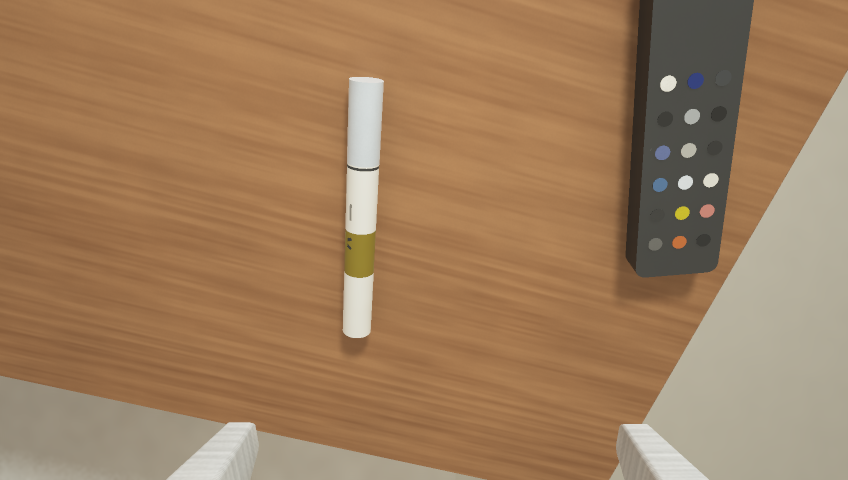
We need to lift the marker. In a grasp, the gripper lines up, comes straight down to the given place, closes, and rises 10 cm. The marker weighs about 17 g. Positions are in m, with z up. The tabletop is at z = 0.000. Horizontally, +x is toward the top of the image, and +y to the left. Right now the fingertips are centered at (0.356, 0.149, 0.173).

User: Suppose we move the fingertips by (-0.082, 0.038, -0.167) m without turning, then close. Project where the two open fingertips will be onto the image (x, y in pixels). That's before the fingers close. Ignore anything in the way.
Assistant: (296, 326) and (441, 326)

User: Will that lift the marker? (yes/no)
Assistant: yes

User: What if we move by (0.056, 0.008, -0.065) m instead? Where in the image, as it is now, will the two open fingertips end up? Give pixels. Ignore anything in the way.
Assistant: (272, 131) and (553, 128)

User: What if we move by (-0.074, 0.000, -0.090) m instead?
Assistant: (338, 410) and (529, 411)

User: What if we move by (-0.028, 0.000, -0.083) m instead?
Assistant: (328, 331) and (542, 331)

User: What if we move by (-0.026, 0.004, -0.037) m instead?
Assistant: (289, 410) and (555, 410)

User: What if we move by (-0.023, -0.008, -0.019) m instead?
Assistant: (315, 446) and (614, 448)

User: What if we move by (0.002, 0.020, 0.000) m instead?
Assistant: (172, 428) and (533, 429)
